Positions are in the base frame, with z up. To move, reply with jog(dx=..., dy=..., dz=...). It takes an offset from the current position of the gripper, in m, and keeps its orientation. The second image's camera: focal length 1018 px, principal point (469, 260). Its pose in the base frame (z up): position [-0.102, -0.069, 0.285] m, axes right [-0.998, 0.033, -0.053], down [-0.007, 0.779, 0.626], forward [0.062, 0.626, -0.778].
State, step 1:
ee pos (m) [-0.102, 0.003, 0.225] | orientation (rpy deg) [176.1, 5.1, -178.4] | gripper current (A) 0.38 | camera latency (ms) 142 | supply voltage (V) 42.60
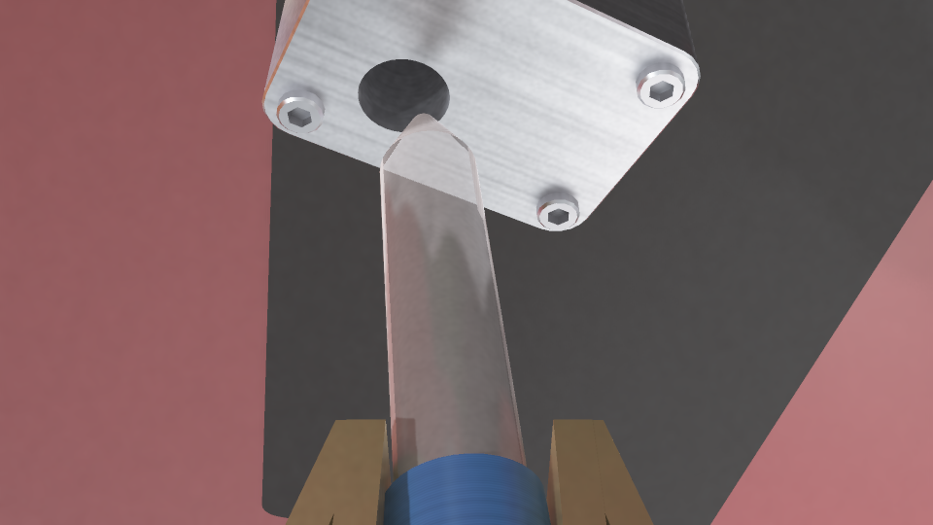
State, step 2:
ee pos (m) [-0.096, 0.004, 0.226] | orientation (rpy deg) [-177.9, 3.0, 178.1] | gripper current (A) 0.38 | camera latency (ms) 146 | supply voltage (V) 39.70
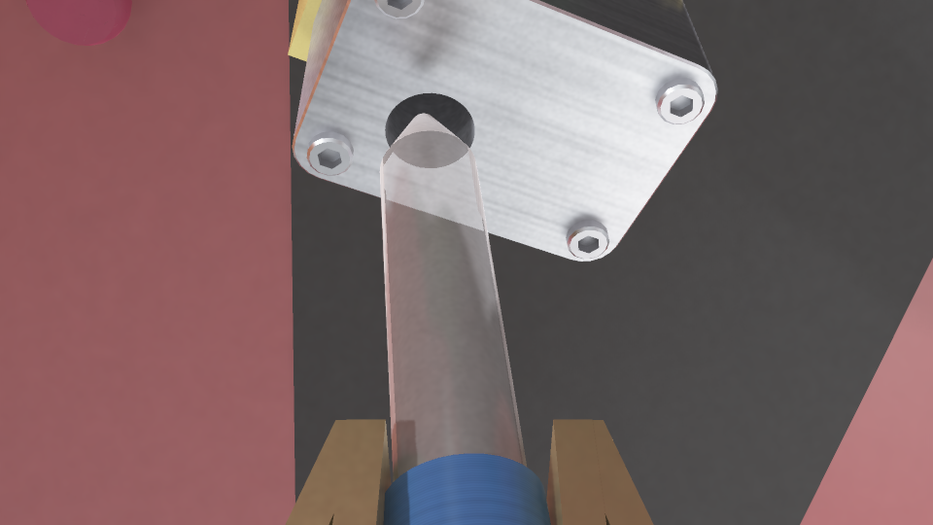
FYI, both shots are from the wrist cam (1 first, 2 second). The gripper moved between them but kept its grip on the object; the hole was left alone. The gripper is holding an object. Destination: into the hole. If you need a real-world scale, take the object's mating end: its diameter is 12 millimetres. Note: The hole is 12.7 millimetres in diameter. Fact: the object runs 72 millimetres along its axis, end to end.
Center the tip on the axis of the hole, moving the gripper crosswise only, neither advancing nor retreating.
jog(dx=-0.001, dy=0.007, dz=0.000)
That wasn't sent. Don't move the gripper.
jog(dx=0.000, dy=0.000, dz=0.000)
